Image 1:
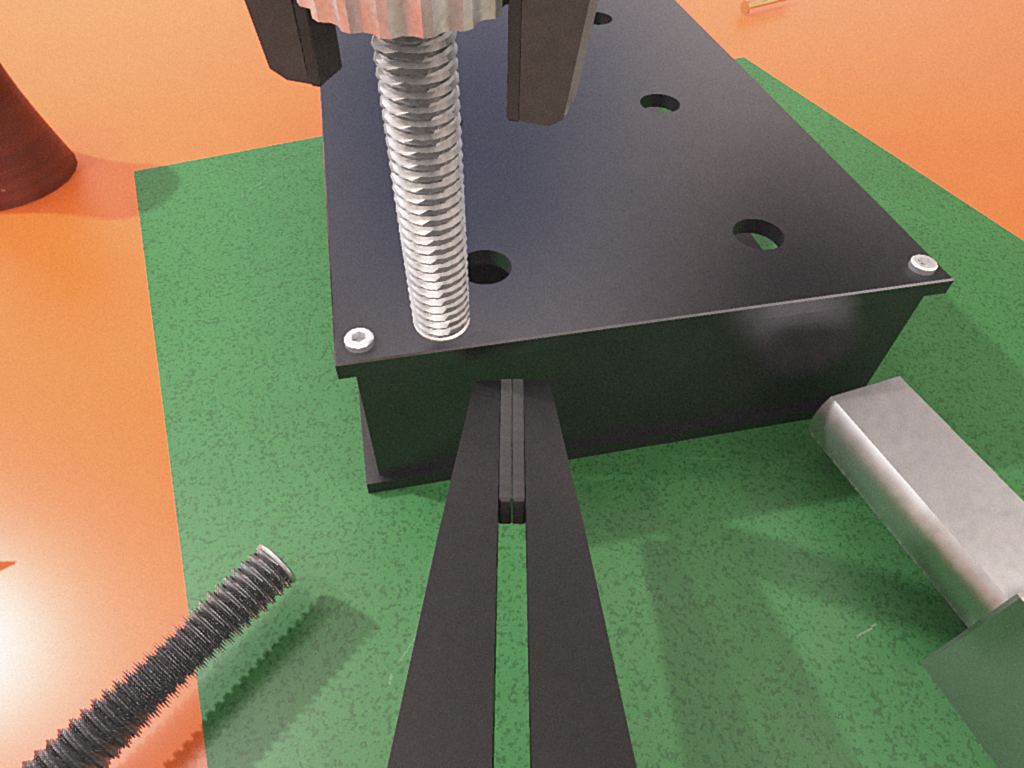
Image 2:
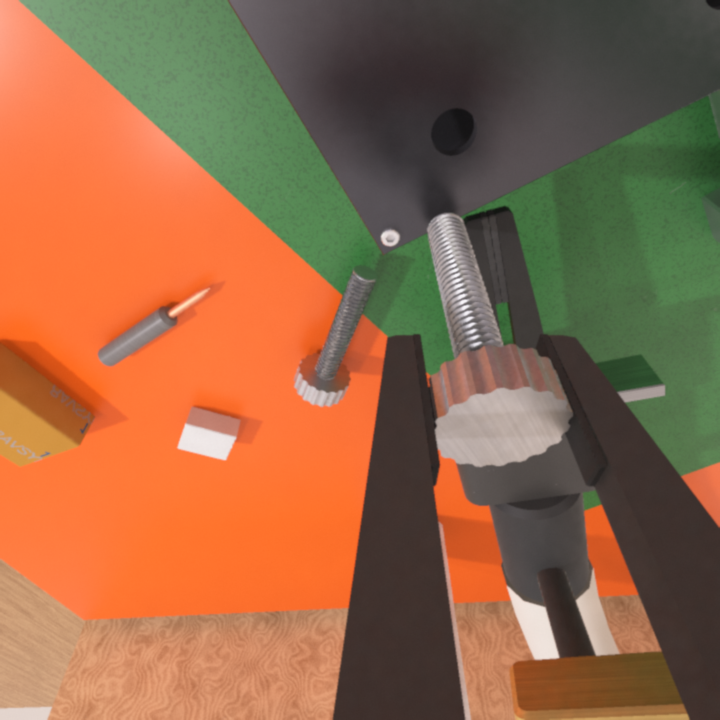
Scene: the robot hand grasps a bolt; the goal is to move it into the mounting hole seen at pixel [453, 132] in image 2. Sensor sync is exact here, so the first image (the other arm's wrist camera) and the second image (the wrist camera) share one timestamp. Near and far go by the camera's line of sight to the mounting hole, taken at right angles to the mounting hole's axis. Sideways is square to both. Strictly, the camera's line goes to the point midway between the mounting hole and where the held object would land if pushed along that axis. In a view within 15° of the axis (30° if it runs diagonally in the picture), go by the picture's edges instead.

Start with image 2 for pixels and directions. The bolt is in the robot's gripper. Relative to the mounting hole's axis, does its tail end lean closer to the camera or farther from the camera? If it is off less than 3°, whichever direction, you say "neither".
farther

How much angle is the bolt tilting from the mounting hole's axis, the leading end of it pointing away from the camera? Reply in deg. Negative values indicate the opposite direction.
-5

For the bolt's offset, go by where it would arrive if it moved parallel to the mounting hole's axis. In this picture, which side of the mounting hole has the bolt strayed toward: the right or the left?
It has strayed toward the left.

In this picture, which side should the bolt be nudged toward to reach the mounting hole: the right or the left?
It should be nudged toward the right.

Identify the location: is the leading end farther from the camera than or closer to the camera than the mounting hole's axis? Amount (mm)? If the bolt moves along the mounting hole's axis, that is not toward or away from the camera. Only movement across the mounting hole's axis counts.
farther, 24.4 mm

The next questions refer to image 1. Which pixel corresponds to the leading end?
(441, 321)

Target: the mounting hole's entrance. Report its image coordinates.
(484, 266)

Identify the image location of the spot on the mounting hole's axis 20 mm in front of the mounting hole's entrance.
(483, 194)

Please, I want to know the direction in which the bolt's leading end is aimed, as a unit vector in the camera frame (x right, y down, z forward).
[-0.02, 0.59, 0.80]

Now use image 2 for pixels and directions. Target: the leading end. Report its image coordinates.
(445, 228)

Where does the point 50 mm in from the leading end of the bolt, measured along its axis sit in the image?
(475, 340)

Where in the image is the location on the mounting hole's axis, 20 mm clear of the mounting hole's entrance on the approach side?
(465, 158)

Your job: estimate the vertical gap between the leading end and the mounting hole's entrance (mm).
6.2 mm

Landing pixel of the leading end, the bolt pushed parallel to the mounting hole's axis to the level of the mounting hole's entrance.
(442, 219)

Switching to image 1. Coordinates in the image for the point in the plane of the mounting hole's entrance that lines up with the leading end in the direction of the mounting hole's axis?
(443, 342)
